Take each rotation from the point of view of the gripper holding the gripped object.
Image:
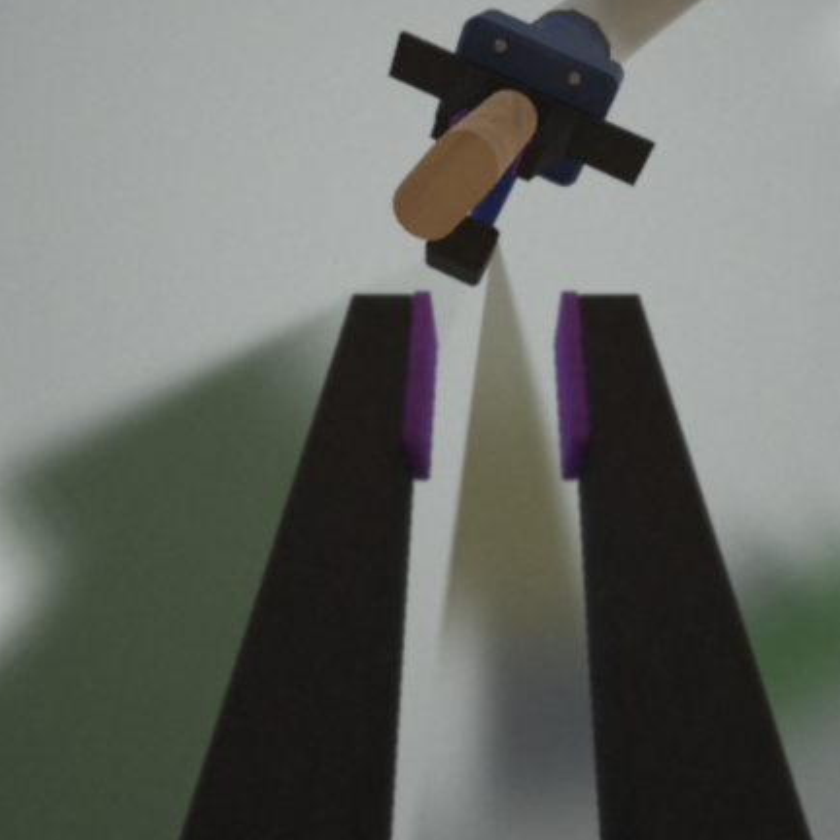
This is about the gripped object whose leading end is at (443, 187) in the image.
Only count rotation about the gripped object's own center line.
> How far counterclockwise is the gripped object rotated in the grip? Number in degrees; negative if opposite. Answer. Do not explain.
20
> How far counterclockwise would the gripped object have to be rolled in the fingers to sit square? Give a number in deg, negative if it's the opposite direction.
-20
